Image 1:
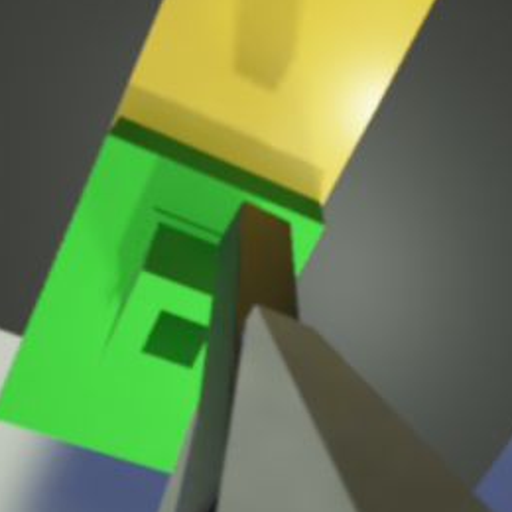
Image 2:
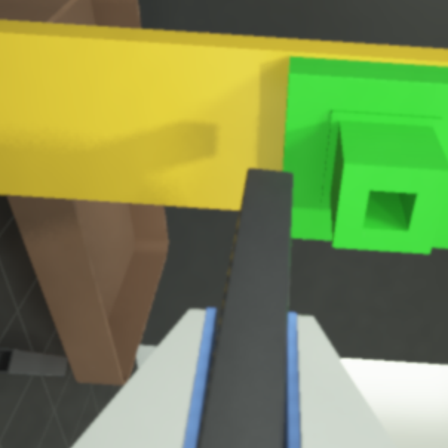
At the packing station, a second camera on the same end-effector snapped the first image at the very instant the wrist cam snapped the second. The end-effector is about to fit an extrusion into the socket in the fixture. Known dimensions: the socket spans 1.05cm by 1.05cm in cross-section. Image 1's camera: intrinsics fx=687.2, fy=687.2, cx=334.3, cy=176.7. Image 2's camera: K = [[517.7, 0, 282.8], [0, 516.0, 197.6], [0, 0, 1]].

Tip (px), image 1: (255, 233)
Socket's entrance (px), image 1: (176, 339)
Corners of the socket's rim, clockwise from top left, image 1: (161, 308), (213, 327), (191, 369), (140, 351)
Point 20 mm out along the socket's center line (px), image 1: (162, 411)
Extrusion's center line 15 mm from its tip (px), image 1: (254, 275)
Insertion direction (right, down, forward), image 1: [-0.09, -0.37, 0.92]
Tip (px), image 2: (268, 189)
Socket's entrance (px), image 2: (389, 211)
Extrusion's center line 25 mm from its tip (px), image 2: (259, 266)
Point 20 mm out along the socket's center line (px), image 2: (403, 272)
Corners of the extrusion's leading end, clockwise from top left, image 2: (247, 167), (294, 172), (288, 210), (243, 205)
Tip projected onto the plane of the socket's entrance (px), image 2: (268, 188)
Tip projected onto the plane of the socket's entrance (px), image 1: (255, 231)

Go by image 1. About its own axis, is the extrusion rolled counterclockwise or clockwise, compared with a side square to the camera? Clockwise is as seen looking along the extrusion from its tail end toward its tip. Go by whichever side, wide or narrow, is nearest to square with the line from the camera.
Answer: Clockwise

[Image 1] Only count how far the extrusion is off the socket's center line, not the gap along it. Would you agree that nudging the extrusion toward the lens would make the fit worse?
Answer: Yes

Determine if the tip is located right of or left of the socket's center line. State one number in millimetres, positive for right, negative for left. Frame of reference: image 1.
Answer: 12

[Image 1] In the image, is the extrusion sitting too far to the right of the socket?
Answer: Yes

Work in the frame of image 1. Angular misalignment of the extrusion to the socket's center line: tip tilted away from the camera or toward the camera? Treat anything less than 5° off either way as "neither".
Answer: neither

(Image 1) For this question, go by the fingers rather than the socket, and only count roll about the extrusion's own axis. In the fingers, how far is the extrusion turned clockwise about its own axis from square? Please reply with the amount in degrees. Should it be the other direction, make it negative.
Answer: 1

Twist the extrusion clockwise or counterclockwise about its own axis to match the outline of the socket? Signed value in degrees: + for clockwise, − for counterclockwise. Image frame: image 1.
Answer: -3

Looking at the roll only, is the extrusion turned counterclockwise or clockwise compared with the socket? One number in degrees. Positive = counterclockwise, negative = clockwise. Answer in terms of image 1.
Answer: -3

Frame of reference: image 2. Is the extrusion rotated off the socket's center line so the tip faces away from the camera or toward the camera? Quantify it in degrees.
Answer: 0°

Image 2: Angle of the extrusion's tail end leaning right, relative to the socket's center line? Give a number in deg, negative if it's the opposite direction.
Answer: 0
